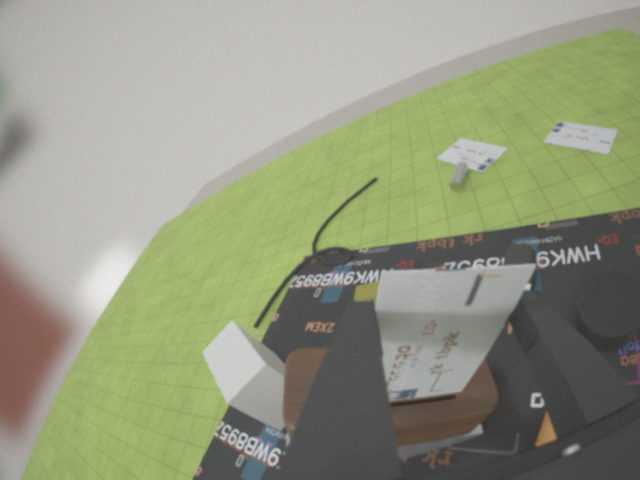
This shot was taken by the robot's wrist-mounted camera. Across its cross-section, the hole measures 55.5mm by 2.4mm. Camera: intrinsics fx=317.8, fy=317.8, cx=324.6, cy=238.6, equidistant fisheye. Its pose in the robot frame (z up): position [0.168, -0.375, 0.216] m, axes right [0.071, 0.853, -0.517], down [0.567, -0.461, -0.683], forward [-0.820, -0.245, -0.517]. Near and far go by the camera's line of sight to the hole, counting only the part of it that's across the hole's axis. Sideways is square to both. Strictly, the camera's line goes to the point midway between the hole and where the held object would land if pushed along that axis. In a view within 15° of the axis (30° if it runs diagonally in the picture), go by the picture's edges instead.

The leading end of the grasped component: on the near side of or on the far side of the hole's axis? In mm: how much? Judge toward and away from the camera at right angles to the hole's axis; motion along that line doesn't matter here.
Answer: 0.7 mm to the far side

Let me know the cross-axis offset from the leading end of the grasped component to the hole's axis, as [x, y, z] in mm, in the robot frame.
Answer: [0.0, -1.0, 0.6]

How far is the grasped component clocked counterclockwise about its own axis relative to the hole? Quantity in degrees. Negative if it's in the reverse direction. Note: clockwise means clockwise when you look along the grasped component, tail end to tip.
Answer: 0

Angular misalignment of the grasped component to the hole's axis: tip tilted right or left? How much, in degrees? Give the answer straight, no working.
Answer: 0°

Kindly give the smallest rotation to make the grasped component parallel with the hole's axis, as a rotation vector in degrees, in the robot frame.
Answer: [0, 0, 0]
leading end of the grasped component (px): (411, 397)
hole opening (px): (407, 402)
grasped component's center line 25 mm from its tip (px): (424, 373)
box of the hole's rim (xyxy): [352, 394, 457, 409]
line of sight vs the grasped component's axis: 29°
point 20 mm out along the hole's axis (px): (415, 385)
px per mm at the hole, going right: 1.9
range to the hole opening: 17.1 cm
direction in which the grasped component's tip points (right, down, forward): [0.00, 0.81, 0.59]
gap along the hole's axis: 6.2 mm
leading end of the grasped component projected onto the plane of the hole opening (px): (409, 402)
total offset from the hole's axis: 1.1 mm
